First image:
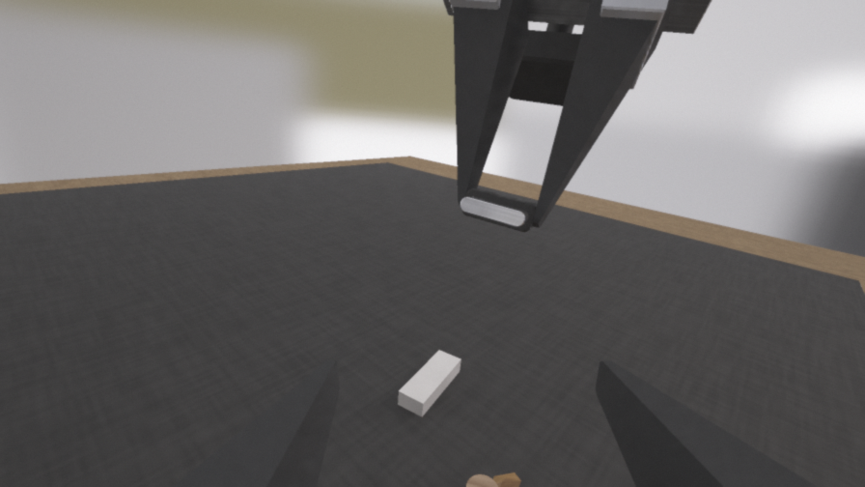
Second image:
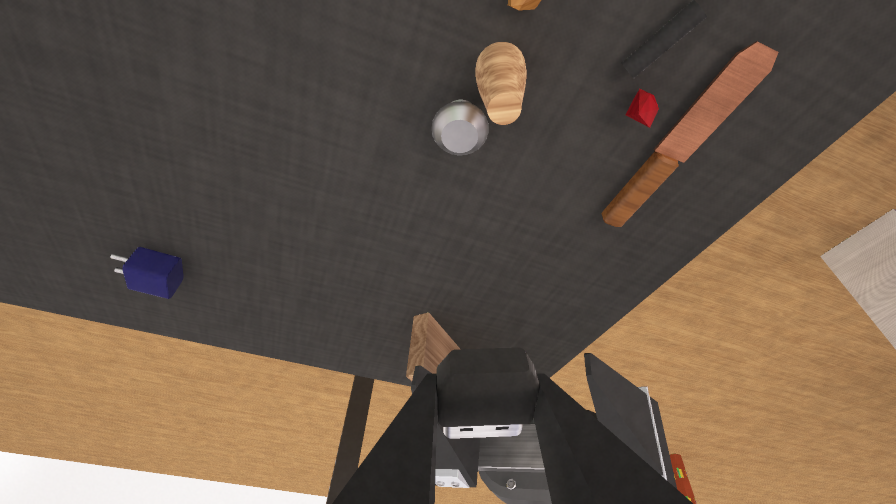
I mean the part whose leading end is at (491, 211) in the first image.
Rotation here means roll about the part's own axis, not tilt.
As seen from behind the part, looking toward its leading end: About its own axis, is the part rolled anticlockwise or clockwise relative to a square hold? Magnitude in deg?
2 deg anticlockwise
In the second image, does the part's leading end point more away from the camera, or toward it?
Away
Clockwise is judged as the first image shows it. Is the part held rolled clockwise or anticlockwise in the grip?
Clockwise
